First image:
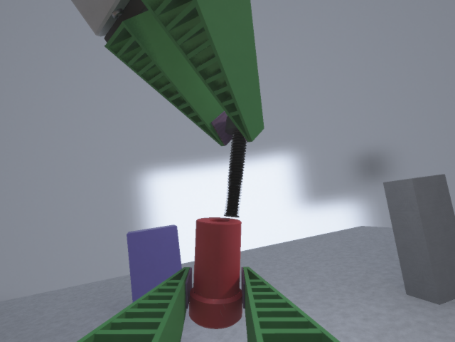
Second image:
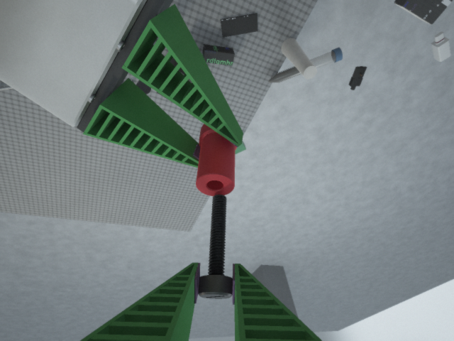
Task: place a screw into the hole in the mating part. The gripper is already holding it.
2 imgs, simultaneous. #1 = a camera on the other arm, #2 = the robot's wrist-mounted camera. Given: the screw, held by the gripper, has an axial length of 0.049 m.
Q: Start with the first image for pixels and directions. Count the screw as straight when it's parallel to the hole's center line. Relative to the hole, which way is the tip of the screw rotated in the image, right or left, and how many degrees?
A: Left, 4 degrees
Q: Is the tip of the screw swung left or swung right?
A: It's swung left.
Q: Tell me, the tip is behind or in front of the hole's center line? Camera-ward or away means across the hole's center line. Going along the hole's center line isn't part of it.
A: Behind
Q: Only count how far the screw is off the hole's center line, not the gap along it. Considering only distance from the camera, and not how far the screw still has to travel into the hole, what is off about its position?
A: It is too far from the camera
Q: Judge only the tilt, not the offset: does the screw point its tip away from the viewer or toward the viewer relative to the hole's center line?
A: Toward
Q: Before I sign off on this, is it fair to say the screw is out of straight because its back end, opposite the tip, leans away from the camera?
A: Yes
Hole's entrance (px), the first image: [218, 220]
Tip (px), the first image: [231, 216]
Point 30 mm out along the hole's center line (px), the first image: [221, 153]
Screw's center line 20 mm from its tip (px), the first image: [235, 175]
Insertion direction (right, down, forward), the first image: [-0.03, 1.00, -0.05]
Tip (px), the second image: [219, 197]
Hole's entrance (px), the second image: [215, 186]
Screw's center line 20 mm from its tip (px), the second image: [218, 232]
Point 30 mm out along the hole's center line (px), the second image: [211, 240]
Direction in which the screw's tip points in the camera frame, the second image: [0.02, -0.83, 0.56]
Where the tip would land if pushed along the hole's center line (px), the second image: [219, 196]
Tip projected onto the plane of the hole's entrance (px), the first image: [231, 218]
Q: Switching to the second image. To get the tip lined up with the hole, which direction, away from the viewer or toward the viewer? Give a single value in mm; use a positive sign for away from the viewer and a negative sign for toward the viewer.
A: -9.3
